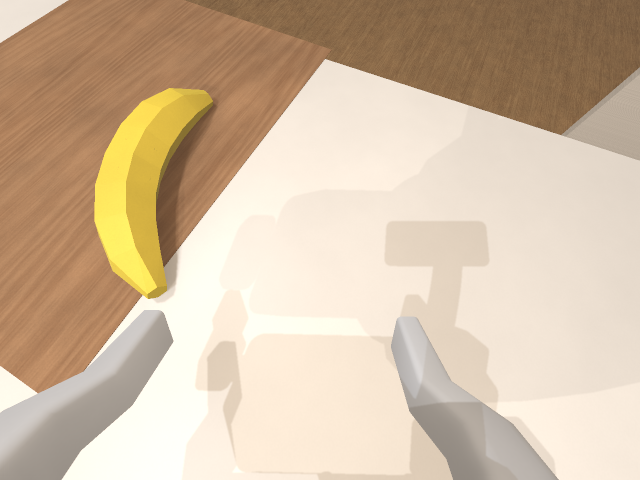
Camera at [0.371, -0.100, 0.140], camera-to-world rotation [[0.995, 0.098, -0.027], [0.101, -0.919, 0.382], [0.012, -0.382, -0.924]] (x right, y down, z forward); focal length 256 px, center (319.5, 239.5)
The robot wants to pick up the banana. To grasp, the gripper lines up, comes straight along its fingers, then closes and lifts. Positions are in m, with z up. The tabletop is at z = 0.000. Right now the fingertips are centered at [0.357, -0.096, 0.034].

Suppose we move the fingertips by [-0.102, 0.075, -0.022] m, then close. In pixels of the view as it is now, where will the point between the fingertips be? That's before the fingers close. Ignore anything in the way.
[136, 180]

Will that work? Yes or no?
Yes

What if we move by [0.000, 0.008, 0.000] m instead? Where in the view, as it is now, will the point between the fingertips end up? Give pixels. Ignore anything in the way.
[284, 309]

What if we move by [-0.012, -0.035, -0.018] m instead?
[244, 420]

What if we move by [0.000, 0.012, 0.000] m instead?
[286, 298]

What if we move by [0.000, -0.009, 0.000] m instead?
[277, 354]
